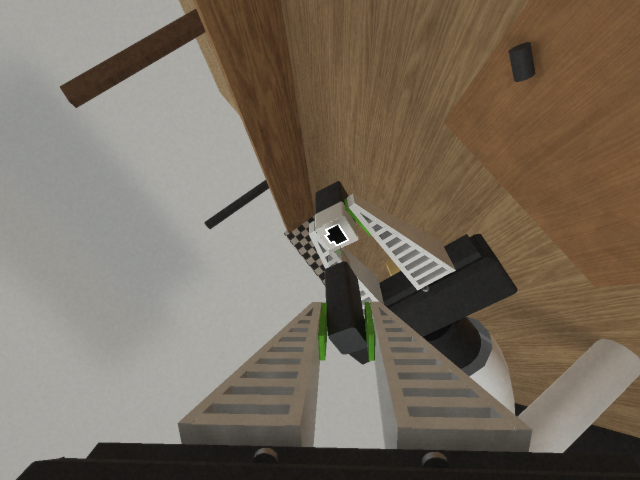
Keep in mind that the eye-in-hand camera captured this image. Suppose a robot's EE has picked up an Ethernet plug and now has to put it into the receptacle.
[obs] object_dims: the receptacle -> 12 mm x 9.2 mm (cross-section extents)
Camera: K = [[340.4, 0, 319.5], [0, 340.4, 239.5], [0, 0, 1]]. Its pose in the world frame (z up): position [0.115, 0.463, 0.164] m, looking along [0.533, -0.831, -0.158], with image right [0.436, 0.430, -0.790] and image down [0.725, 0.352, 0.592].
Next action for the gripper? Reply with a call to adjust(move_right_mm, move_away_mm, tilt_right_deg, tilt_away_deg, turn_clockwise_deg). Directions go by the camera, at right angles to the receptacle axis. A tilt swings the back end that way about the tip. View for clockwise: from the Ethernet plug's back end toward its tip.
adjust(0.0, -0.1, 0, -1, -2)
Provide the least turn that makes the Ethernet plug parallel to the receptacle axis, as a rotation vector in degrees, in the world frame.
[0, 0, 1]
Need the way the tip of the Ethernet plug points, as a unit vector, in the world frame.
[-0.02, -0.89, -0.46]
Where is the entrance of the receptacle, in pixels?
(337, 234)
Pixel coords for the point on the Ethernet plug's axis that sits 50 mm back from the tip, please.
(347, 332)
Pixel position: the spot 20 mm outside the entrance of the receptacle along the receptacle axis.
(339, 256)
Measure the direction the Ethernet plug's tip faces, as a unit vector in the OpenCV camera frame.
[-0.02, -0.60, 0.80]
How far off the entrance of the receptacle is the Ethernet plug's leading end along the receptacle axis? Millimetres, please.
18 mm
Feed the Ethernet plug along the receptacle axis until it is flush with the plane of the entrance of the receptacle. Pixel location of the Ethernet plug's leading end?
(337, 235)
